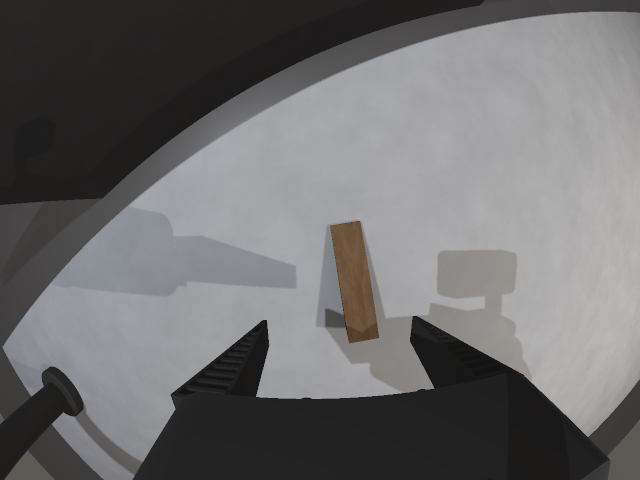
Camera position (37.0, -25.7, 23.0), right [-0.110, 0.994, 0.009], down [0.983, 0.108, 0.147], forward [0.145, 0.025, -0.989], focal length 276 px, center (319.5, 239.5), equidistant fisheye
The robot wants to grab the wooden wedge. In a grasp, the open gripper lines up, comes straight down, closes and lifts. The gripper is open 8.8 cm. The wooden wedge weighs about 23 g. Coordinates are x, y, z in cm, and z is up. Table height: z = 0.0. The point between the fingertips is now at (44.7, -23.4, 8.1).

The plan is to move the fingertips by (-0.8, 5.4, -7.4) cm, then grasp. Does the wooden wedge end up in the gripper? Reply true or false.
false

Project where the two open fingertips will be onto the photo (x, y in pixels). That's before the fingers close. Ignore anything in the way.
(346, 291) and (441, 286)

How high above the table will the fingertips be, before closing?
0.7 cm

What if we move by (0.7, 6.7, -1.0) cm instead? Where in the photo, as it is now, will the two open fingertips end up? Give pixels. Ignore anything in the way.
(372, 344) and (484, 330)
